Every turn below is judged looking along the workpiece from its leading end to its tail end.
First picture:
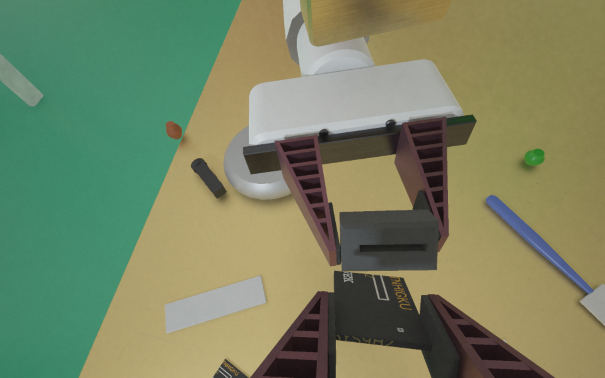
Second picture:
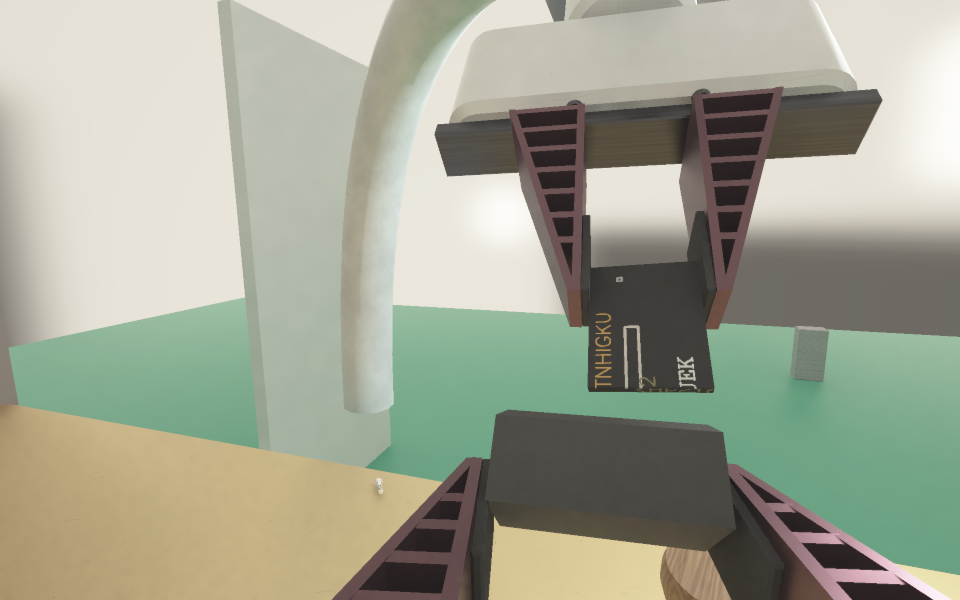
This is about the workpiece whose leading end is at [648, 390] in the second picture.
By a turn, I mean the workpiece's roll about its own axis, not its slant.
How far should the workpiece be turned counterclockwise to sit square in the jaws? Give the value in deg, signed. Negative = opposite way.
-5.1
